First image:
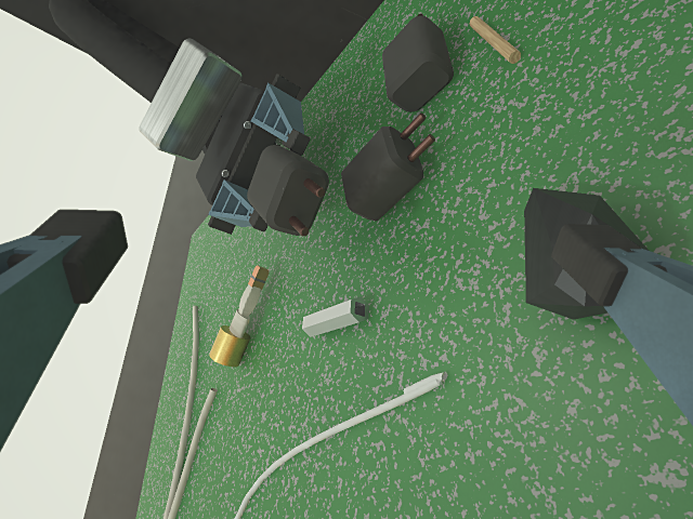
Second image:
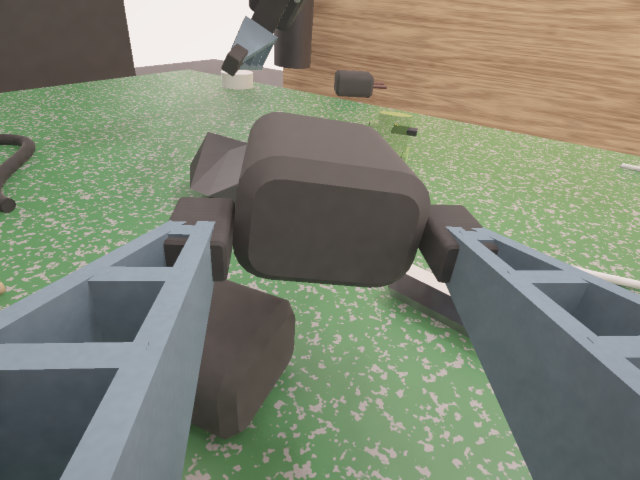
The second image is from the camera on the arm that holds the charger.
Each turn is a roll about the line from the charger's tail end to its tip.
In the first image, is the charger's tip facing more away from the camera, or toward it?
toward
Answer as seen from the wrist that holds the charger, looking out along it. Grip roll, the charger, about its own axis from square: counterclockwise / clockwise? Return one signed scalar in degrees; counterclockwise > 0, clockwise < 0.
-5
